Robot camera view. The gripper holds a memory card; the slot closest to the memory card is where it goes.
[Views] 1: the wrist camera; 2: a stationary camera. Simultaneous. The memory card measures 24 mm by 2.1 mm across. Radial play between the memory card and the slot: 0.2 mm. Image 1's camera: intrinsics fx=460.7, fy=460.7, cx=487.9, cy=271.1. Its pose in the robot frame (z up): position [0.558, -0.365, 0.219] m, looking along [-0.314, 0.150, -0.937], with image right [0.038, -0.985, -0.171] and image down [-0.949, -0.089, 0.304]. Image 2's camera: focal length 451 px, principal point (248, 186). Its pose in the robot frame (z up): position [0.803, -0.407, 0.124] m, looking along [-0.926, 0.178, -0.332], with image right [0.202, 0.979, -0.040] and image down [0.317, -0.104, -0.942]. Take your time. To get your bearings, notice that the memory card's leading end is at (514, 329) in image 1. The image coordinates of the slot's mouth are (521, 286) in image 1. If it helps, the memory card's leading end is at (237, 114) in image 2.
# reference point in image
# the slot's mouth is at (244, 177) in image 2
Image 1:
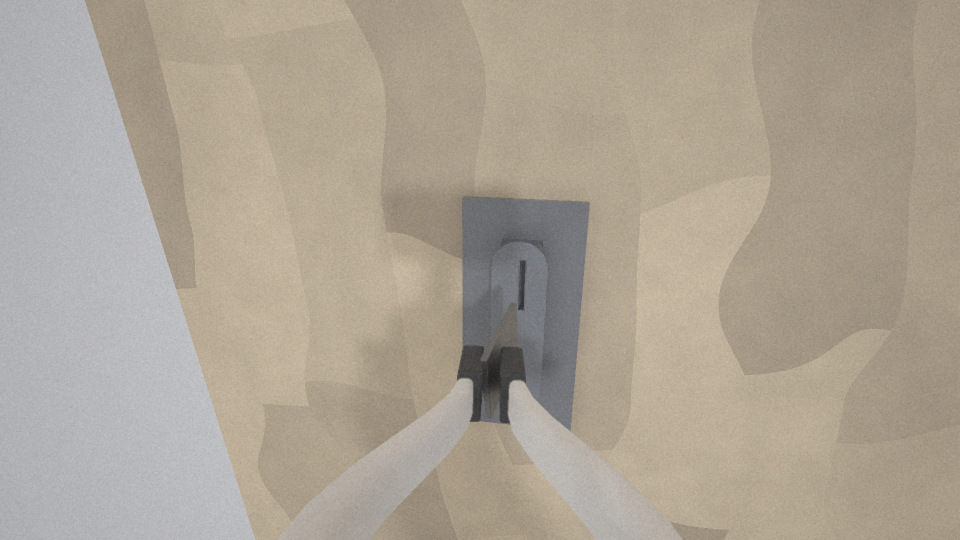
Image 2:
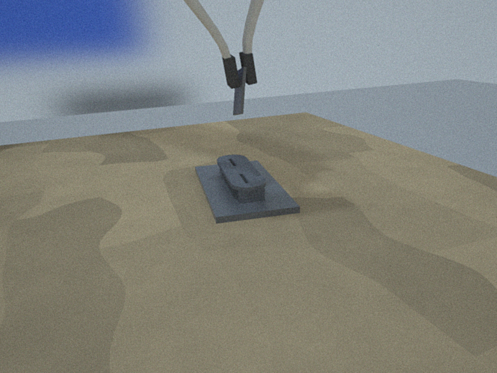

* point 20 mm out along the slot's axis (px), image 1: (516, 302)
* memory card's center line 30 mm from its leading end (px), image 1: (487, 385)
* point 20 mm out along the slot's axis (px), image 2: (242, 152)
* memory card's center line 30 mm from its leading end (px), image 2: (240, 72)
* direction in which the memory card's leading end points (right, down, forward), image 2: [-0.07, 0.99, 0.09]
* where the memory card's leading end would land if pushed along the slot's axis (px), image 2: (240, 178)
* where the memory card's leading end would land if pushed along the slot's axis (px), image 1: (527, 285)
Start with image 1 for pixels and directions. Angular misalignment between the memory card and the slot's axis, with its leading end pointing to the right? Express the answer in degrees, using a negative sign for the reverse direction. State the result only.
6
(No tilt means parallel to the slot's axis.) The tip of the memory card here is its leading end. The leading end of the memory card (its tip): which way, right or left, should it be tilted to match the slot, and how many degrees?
Left, 6°
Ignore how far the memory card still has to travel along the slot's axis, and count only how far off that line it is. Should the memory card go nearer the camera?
No
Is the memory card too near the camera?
Yes
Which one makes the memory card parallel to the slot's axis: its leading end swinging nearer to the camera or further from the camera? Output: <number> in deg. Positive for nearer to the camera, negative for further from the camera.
-14
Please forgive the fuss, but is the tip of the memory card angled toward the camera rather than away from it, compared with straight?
Yes
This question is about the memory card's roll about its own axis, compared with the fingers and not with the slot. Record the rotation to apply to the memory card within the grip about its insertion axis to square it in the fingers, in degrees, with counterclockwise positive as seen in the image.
-5°
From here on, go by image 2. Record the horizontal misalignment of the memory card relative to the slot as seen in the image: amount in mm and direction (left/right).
2 mm left
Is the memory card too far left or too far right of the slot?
left
